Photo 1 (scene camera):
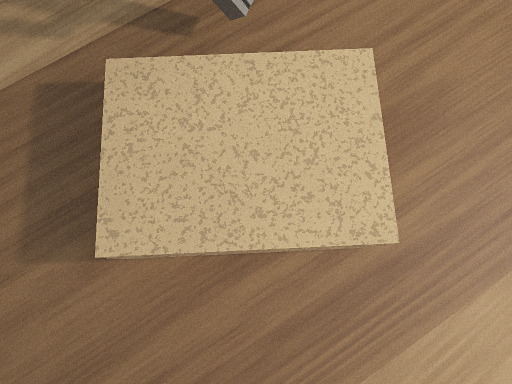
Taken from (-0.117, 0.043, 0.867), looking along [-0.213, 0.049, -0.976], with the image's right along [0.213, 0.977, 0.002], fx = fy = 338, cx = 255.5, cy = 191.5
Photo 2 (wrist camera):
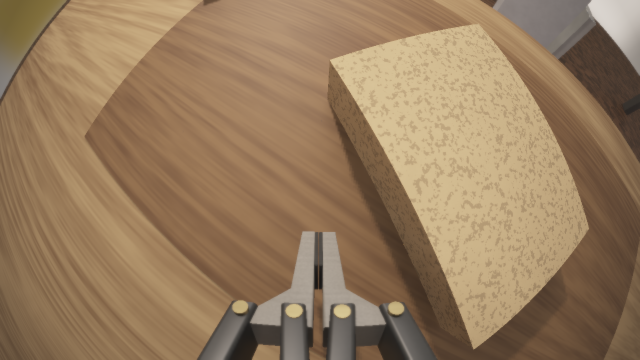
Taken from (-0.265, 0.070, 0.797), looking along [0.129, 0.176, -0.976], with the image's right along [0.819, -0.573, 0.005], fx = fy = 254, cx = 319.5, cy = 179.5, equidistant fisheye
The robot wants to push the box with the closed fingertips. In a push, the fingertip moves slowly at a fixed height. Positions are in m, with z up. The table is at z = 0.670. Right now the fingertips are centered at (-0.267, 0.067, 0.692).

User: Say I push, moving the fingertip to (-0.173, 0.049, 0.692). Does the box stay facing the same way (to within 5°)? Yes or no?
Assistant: Yes
